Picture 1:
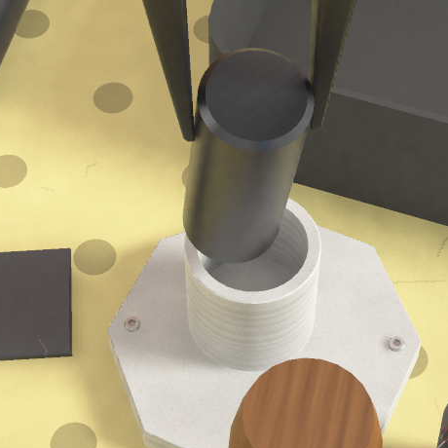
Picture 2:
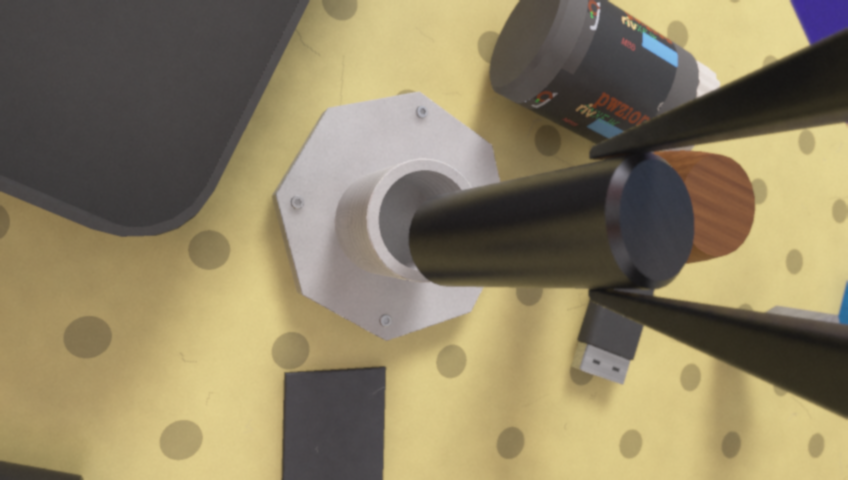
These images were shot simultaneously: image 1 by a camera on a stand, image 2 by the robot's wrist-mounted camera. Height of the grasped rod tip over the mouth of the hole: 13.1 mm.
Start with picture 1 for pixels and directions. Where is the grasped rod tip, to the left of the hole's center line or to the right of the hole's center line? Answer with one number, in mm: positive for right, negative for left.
-6.2
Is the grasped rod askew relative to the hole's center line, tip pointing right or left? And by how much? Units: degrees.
Left, 5 deg
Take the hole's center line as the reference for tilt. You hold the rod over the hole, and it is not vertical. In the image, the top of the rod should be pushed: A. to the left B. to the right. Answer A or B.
A
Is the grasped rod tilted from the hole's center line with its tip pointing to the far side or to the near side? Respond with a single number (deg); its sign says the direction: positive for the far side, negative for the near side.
11
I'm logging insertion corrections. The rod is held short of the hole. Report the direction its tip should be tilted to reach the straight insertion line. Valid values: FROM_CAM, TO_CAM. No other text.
TO_CAM
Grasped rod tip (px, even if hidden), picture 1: (230, 220)
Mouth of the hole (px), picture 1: (252, 244)
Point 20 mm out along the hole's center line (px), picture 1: (253, 204)
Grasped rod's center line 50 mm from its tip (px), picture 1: (247, 138)
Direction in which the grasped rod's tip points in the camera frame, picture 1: [-0.06, 0.37, 0.93]
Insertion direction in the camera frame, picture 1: [0.02, 0.54, 0.84]
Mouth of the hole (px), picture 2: (426, 220)
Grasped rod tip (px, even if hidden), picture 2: (444, 240)
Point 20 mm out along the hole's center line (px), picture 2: (453, 219)
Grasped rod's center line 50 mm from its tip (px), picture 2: (572, 228)
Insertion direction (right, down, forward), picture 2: [-0.38, -0.01, 0.92]
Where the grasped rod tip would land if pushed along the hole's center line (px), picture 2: (427, 240)
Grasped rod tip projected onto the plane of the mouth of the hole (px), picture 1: (231, 246)
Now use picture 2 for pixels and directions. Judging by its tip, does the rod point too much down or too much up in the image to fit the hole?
down
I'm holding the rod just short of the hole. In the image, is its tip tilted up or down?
Down
